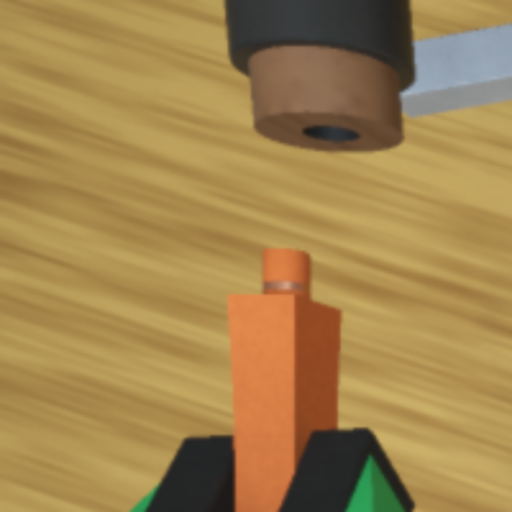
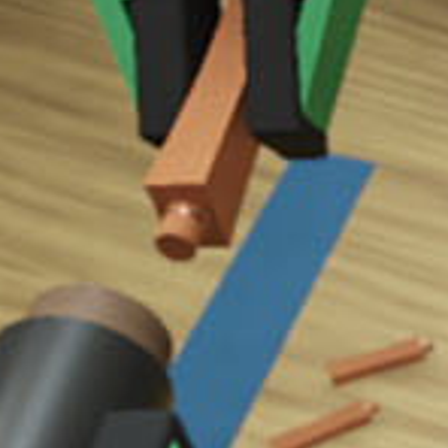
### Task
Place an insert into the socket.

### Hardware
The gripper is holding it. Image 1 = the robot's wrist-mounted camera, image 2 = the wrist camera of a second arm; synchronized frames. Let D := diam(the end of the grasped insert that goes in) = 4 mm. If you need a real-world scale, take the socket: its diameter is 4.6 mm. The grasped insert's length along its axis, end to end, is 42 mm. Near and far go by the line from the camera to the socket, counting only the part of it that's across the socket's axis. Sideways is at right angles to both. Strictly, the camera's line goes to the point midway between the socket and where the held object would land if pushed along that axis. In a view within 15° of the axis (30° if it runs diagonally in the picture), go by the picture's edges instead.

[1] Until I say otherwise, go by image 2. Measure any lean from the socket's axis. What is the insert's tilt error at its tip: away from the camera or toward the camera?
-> The tip is off by 4° away from the camera.
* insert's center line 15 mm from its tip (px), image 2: x=213, y=154
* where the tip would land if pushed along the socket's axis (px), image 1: x=277, y=132
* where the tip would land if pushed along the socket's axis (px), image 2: x=144, y=323
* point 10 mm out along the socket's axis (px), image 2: x=132, y=267
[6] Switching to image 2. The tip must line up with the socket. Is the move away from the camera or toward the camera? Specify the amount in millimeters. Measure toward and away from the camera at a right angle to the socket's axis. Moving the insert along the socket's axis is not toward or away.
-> 3.6 mm away
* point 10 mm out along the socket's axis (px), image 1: x=339, y=240
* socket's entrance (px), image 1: x=331, y=133
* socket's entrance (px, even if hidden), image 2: x=102, y=335
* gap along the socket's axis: 11.2 mm
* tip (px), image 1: x=286, y=252
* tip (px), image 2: x=175, y=248
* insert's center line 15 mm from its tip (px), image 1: x=287, y=412
